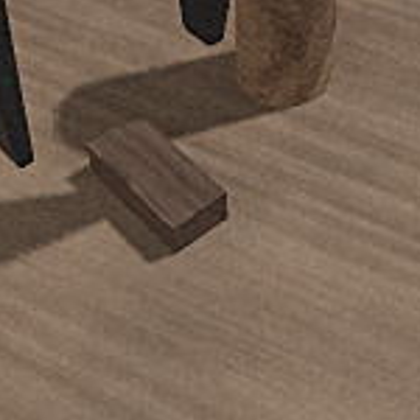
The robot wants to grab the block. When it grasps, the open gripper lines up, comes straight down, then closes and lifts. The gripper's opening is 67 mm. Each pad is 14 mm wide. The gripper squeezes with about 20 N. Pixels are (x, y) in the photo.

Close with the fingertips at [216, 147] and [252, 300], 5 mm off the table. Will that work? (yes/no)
no
